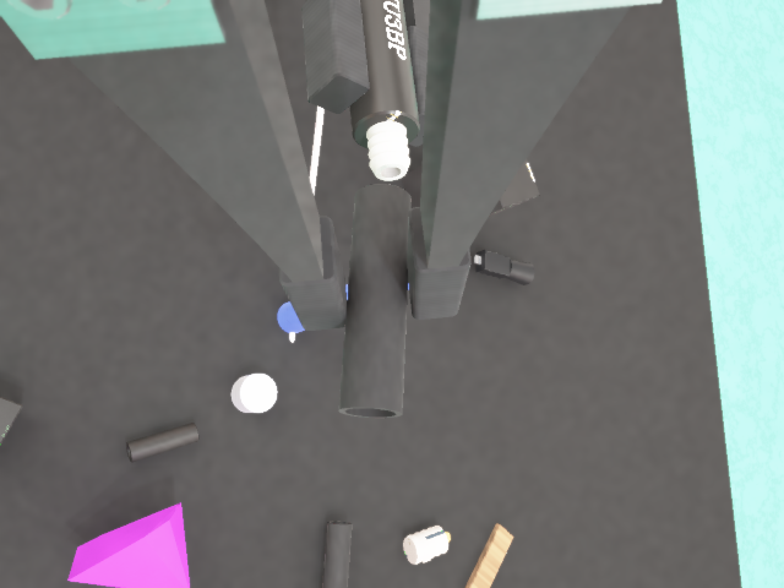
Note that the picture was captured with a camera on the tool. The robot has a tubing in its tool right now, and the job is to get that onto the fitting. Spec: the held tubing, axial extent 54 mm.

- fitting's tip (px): [390, 172]
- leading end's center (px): [383, 197]
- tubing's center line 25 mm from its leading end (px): [377, 290]
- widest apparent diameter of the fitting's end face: 32 px
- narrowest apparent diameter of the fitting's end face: 16 px
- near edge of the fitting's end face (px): [390, 164]
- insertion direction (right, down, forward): [-0.10, -0.94, 0.33]
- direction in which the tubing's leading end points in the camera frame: [0.05, -0.94, 0.34]
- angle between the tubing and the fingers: 90°
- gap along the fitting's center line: 10.2 mm
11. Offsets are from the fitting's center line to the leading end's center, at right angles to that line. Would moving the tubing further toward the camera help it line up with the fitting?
No
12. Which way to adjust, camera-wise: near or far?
Far.
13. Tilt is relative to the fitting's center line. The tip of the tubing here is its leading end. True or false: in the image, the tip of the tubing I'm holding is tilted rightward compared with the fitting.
True
